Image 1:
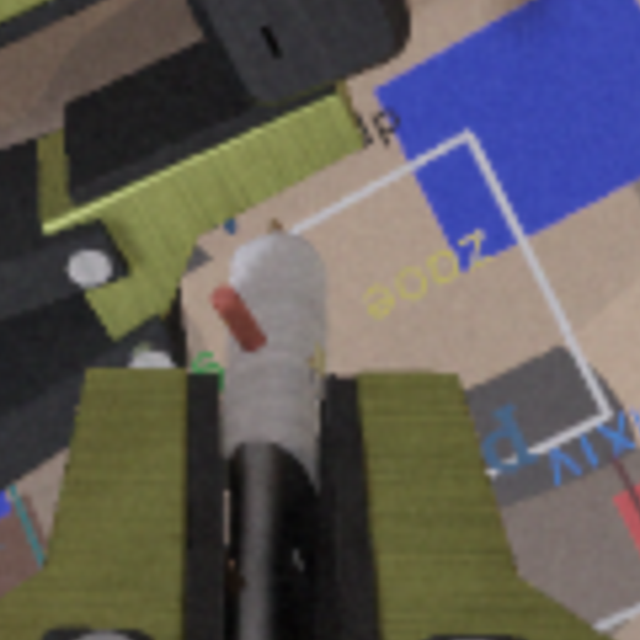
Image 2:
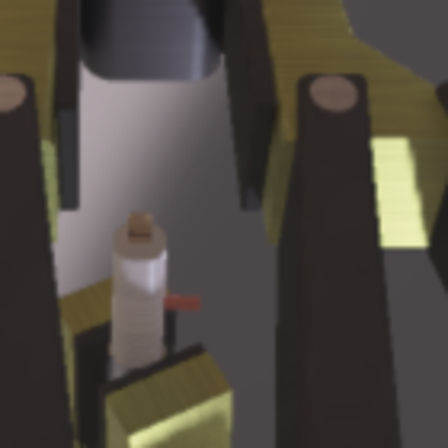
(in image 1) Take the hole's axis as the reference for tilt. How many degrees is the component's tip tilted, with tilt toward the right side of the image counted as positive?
2.8°

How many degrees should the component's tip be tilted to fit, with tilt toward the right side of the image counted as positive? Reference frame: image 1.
-2.8°

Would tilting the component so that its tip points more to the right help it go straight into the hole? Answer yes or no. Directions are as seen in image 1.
no

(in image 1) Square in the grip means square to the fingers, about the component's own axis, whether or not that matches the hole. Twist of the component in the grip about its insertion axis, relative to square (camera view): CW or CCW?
CCW

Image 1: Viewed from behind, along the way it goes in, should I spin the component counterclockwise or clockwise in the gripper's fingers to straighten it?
clockwise

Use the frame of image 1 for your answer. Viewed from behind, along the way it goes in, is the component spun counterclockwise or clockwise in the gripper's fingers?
counterclockwise
